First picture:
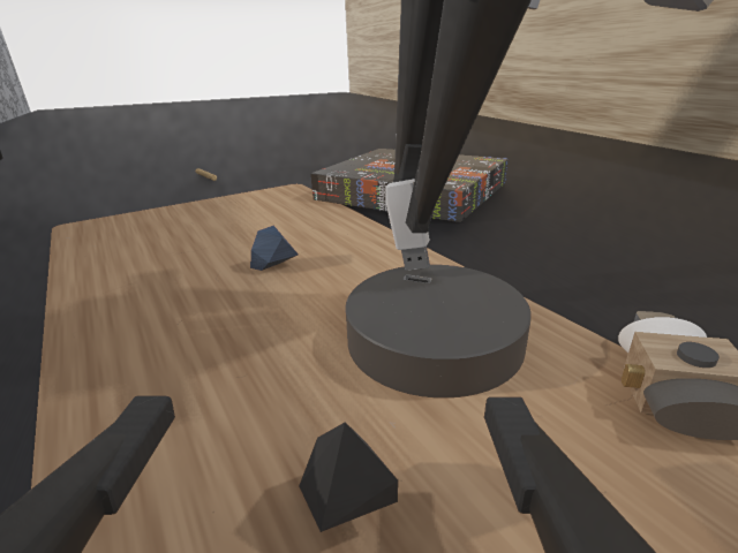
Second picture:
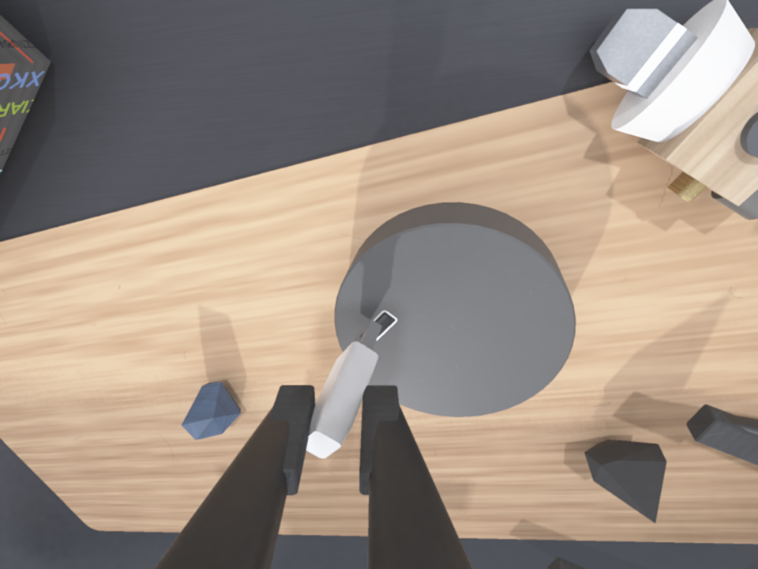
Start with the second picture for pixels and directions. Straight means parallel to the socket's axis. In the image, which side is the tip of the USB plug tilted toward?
Right
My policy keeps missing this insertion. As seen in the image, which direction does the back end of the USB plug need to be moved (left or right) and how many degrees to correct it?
Right, 4 degrees
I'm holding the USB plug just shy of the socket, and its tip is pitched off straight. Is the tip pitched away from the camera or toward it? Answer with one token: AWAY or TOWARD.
TOWARD
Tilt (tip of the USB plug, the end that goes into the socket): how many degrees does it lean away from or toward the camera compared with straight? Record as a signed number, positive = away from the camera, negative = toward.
-11°
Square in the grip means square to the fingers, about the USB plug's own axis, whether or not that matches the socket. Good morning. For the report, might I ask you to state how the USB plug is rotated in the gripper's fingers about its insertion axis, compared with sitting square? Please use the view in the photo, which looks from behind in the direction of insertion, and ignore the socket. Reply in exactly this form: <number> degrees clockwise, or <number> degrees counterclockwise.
29 degrees clockwise
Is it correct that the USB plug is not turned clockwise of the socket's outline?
Yes
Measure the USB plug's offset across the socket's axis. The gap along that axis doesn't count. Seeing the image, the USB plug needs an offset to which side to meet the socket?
The right
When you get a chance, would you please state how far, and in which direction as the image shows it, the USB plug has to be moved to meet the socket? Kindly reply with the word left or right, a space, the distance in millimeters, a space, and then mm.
right 3.1 mm
